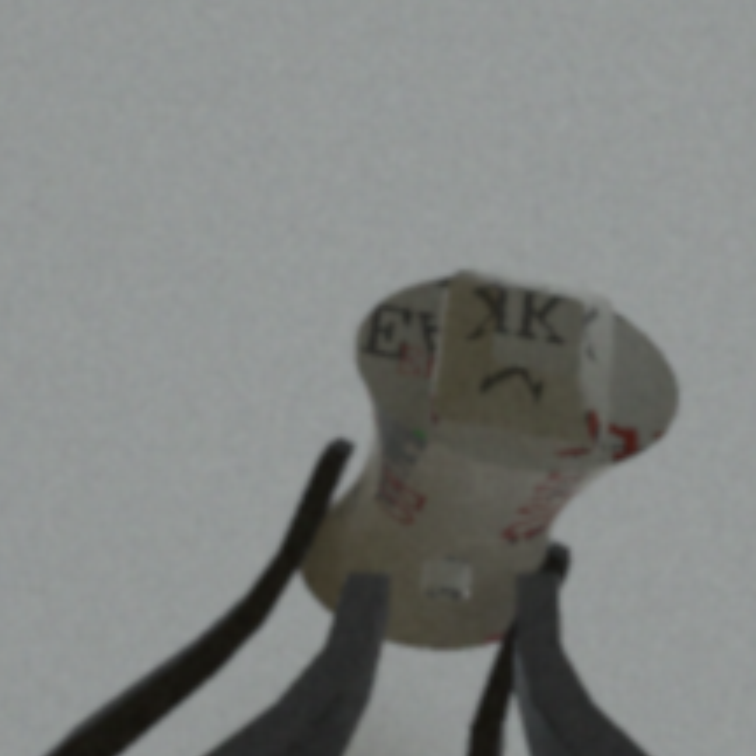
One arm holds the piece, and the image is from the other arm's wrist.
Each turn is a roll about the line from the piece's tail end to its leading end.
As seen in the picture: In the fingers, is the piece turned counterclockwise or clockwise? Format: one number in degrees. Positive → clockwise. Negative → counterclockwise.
-18

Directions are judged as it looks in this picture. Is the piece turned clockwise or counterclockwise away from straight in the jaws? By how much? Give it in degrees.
counterclockwise, 18°

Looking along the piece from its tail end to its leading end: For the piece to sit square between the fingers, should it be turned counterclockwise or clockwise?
counterclockwise
